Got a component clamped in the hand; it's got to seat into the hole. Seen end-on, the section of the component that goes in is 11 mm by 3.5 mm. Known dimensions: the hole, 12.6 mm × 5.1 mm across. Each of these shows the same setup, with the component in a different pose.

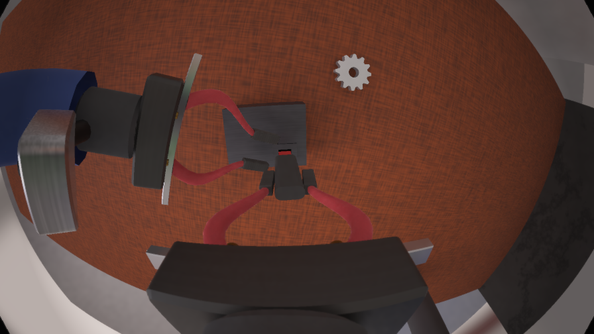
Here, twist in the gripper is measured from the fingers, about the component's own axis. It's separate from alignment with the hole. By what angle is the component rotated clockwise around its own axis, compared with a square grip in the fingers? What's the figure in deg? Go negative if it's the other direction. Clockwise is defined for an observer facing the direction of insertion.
0.0
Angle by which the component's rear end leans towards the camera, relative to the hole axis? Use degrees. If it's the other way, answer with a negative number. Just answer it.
0.1
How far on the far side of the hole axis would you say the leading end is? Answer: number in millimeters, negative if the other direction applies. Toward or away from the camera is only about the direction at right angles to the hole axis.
-2.6
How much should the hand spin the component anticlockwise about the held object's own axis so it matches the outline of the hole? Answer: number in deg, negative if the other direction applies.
0.0

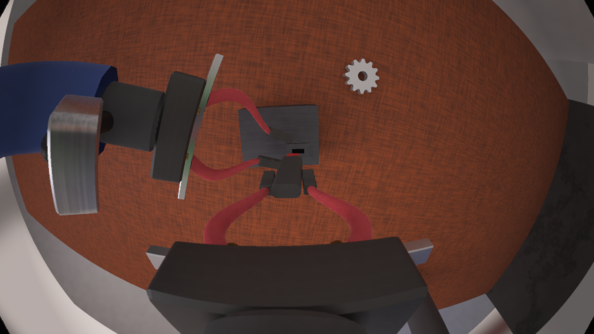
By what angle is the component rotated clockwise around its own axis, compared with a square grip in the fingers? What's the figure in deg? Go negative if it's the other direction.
0.0
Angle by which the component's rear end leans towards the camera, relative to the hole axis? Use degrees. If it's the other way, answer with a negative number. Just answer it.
0.6
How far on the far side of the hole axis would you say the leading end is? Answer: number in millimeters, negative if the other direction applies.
-2.2
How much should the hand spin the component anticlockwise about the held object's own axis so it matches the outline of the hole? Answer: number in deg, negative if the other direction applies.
0.5

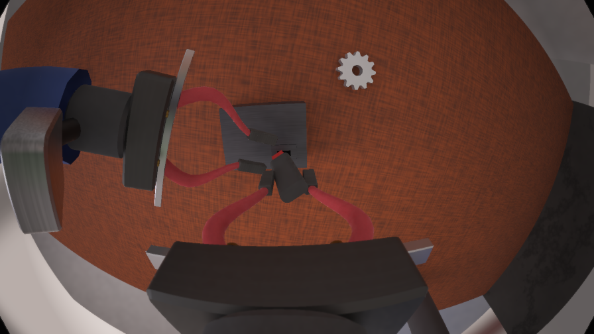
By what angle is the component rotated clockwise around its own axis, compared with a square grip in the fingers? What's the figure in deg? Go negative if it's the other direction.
-30.0
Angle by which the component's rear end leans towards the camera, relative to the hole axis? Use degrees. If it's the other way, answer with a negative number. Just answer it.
3.0
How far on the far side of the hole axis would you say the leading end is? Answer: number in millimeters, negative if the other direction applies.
1.4
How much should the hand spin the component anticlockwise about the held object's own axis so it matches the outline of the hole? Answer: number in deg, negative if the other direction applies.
-29.9

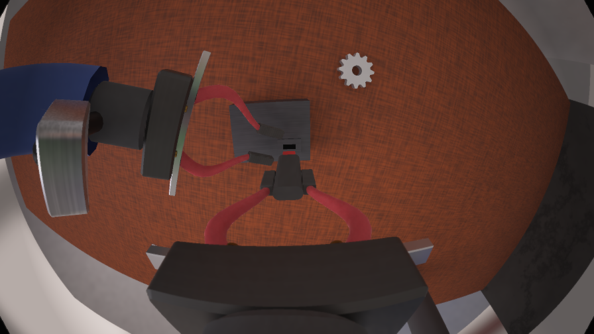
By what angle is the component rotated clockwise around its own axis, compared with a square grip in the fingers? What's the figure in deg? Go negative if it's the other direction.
0.0
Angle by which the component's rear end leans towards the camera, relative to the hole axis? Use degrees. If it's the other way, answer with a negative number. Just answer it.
0.0
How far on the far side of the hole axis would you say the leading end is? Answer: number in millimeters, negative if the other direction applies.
0.0
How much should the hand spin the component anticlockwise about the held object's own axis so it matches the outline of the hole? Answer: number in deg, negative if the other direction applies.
0.0

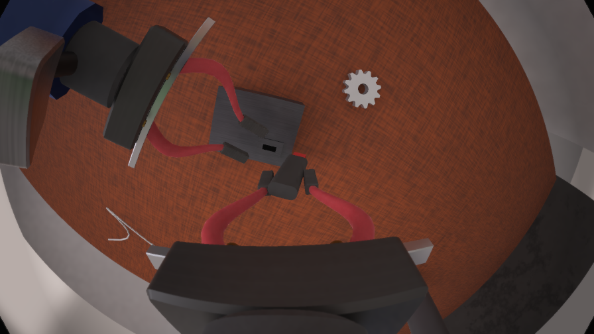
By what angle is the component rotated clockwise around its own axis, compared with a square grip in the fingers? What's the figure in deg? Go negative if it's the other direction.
13.3
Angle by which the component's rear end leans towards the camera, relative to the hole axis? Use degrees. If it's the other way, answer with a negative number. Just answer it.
1.5
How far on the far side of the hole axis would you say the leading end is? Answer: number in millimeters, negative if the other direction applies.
3.9
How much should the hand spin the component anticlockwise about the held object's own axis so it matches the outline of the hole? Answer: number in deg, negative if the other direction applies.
-3.9

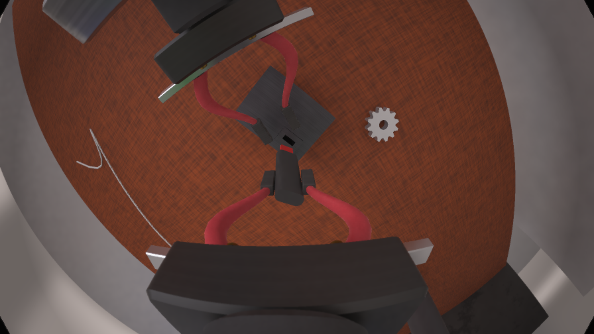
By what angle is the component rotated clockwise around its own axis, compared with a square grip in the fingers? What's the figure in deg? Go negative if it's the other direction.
25.2
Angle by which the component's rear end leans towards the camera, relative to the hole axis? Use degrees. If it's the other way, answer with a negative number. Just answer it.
-5.9
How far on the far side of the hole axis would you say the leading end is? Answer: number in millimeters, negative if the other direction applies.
3.6
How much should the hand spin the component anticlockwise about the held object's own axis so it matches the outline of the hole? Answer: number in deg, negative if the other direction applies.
-15.7
